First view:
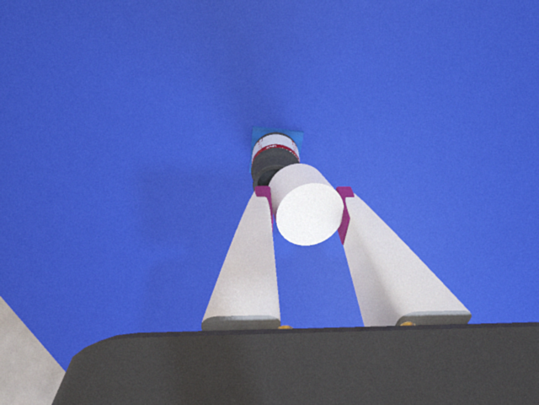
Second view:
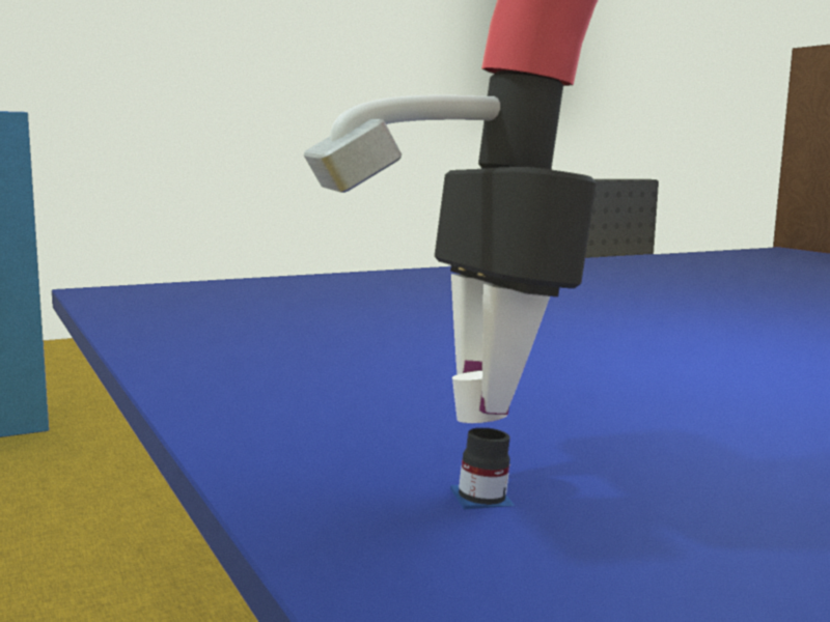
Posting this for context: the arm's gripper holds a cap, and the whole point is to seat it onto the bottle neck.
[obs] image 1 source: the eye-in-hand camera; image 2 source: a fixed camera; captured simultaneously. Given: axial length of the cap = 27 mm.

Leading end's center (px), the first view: (296, 192)
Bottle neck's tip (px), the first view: (276, 186)
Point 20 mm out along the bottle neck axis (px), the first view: (277, 207)
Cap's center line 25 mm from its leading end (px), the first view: (309, 213)
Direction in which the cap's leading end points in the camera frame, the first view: [-0.17, -0.43, 0.89]
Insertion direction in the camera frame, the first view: [-0.01, -0.57, 0.82]
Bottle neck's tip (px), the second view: (489, 433)
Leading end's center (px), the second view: (482, 417)
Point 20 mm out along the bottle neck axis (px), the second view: (492, 402)
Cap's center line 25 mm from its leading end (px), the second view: (478, 378)
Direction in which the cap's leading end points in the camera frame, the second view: [0.11, 0.99, 0.07]
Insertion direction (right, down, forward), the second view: [-0.09, 0.98, 0.17]
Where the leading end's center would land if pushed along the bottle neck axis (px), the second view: (481, 428)
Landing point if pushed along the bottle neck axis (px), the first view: (295, 184)

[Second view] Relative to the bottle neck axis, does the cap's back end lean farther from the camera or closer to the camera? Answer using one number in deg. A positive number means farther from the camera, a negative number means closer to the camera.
4.5

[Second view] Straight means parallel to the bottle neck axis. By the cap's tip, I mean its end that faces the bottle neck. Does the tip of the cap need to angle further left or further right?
Further left

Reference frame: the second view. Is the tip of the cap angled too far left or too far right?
Too far right

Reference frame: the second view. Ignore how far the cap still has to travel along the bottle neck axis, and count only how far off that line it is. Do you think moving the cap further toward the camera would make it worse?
No

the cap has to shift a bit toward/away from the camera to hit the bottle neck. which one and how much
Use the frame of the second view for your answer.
toward, 9.3 mm

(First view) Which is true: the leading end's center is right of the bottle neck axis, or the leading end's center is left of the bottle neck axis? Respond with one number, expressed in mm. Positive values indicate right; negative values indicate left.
10.7

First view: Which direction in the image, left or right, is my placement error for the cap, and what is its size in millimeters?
Right, 10.7 mm
